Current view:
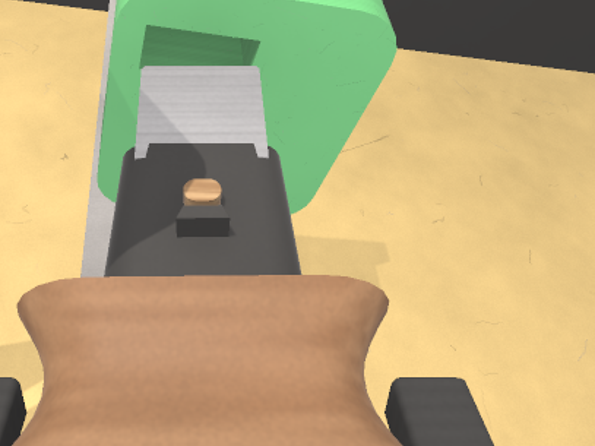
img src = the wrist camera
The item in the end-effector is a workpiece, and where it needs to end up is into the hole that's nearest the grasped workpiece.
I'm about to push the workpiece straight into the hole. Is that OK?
Not yet. Twist the workpiece 12° clockwise, as seen from its tail end. Then guide it straight in.
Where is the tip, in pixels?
[200, 85]
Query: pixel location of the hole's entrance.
[198, 55]
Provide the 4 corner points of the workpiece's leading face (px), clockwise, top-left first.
[144, 66], [255, 65], [252, 103], [148, 104]
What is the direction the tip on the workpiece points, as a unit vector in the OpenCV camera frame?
[-0.01, -0.77, 0.64]
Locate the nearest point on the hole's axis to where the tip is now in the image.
[200, 83]
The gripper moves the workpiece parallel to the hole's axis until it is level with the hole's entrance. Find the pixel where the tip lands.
[198, 57]
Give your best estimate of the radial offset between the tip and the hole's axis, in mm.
0 mm
